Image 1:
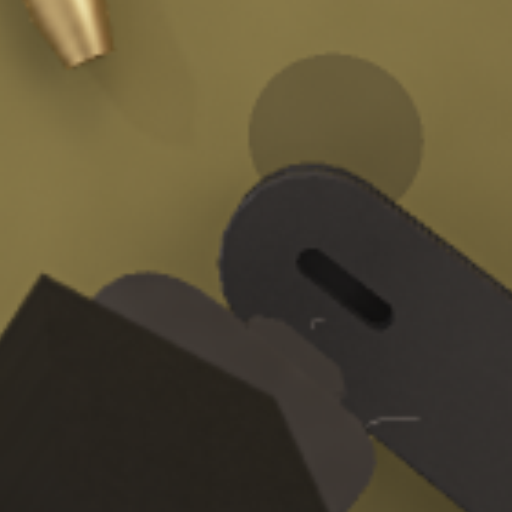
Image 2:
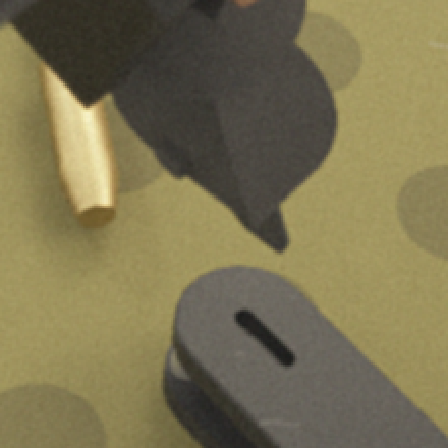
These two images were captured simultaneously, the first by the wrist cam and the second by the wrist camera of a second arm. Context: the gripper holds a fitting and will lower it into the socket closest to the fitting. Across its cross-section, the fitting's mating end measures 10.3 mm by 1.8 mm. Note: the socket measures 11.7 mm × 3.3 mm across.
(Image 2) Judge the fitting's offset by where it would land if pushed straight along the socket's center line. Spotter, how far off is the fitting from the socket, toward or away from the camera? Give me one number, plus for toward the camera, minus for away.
+2.1 mm

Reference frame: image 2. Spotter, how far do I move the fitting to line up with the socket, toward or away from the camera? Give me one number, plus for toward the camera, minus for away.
-2.1 mm

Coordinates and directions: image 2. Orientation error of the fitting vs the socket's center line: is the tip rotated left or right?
right

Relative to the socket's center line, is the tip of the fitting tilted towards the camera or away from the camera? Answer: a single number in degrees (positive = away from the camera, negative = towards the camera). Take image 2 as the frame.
8
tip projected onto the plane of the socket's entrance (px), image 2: x=237, y=343

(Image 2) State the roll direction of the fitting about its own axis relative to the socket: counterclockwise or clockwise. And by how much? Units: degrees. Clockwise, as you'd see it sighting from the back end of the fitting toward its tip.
3° counterclockwise
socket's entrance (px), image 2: x=264, y=338
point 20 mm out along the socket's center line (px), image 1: x=347, y=319
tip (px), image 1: x=307, y=348
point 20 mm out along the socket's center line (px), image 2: x=287, y=256
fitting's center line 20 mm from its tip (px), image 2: x=236, y=149
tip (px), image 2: x=264, y=237
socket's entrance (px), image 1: x=344, y=288
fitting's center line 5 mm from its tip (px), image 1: x=289, y=364
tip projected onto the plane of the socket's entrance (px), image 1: x=309, y=305
